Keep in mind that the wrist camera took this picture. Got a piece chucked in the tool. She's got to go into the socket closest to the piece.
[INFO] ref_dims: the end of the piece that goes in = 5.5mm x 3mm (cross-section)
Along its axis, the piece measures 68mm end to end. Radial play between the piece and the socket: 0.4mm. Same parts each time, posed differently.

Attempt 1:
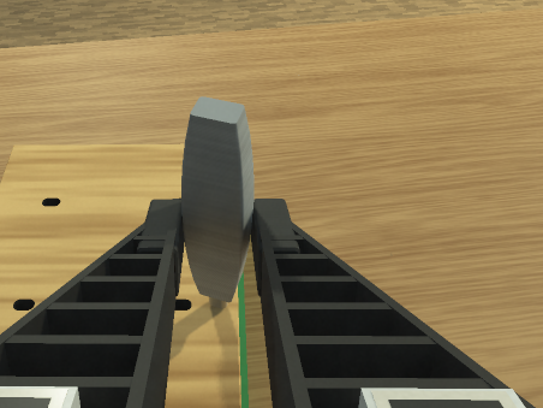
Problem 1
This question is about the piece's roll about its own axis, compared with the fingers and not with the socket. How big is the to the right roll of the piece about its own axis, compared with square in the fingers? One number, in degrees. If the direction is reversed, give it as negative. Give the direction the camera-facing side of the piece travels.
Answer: -19

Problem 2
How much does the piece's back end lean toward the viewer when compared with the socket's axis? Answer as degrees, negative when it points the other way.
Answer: 0

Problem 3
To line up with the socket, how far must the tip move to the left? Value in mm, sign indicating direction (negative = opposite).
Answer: 11
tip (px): (218, 303)

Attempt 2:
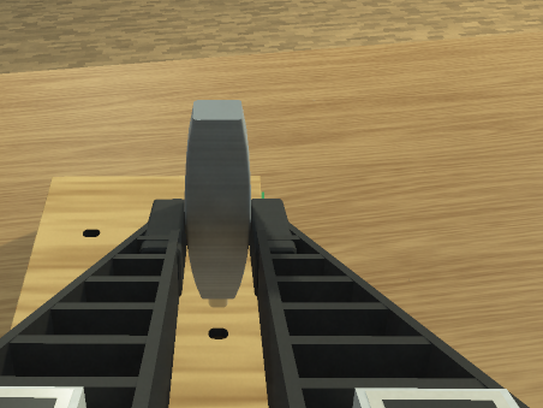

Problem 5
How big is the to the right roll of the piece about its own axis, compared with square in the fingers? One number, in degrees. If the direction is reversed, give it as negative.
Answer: 0

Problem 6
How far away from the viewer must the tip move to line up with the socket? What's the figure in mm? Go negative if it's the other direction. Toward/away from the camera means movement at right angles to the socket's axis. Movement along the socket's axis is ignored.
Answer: 0

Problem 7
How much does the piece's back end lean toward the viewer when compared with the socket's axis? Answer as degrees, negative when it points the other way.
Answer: 0

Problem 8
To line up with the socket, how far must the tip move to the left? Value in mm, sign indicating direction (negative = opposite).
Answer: 0
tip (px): (218, 303)

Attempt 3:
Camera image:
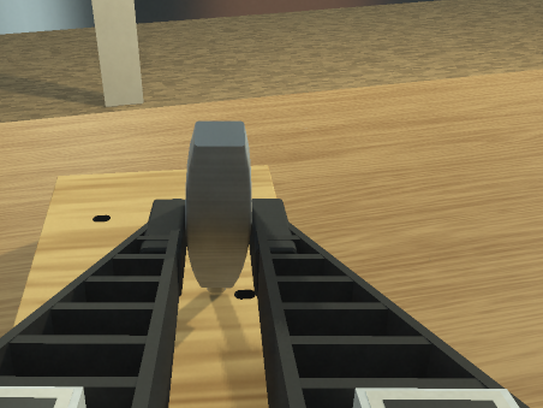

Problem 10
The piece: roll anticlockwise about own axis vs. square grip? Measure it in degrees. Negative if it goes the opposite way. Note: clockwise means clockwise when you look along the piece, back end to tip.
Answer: 0

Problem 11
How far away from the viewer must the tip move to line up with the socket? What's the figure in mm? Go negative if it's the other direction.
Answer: -2

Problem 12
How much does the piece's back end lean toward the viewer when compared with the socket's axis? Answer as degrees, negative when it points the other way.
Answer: 21

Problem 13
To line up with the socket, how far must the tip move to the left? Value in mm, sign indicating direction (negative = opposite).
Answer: -8
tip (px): (216, 288)

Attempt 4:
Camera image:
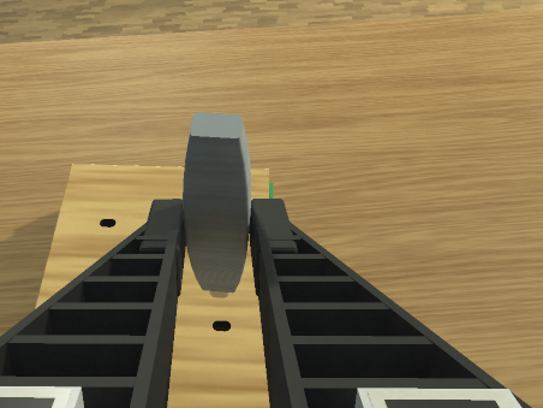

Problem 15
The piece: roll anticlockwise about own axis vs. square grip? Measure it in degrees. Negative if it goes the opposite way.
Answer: -6

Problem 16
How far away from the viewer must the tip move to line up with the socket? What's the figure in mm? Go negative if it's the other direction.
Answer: 3

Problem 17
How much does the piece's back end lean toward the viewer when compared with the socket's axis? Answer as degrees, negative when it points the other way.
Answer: 0

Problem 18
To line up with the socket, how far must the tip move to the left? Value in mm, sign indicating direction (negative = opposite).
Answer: -1
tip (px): (219, 293)

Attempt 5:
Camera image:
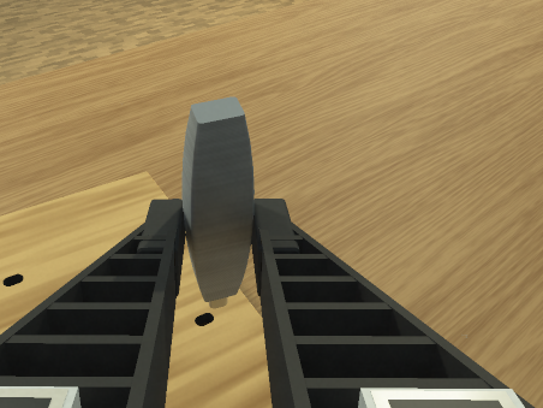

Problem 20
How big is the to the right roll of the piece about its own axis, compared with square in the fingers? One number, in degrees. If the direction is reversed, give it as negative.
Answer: 17

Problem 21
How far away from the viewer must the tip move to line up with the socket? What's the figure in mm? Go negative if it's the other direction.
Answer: 3

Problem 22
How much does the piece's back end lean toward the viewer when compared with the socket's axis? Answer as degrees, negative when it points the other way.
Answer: 5

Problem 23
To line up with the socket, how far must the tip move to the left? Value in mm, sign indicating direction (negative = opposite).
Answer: 3
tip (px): (218, 303)
